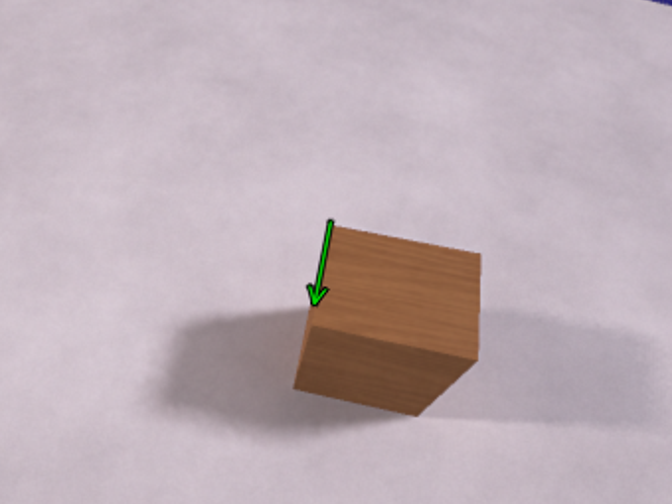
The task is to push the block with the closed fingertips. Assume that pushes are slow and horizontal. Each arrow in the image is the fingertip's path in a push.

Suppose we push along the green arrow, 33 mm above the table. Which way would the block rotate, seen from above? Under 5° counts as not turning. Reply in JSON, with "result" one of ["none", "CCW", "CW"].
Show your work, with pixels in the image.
The push goes from [330, 221] to [314, 303].
In the image, it goes mostly down.
The center of mass is at [377, 328]. Projected to the push's height, it's at [381, 321].
The push's line passes left of the center of mass.
Pushing down, left of the center of mass, turns it counterclockwise.
Answer: {"result": "CCW"}
